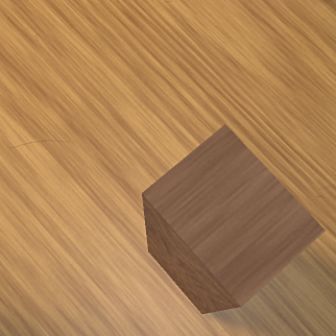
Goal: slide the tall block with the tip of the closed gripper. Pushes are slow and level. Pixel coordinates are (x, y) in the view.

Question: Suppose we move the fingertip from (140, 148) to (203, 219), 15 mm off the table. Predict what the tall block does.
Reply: It slides, and turns clockwise by about 25° (seen from above).
